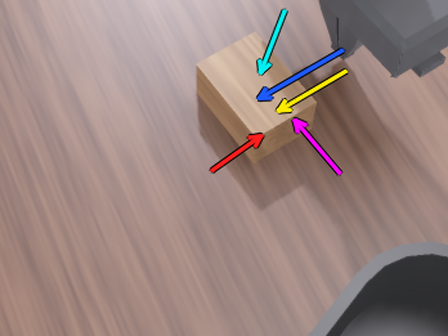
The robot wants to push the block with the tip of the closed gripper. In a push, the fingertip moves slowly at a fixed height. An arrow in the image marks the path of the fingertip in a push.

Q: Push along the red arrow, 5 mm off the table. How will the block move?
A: It slides, and turns counterclockwise by about 15° (seen from above).
